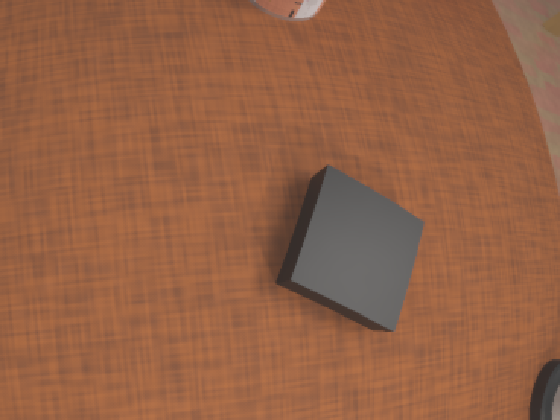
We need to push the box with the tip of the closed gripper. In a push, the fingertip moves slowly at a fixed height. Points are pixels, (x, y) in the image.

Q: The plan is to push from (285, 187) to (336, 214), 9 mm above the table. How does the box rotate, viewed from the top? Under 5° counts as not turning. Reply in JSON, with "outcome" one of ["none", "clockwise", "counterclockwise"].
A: {"outcome": "clockwise"}
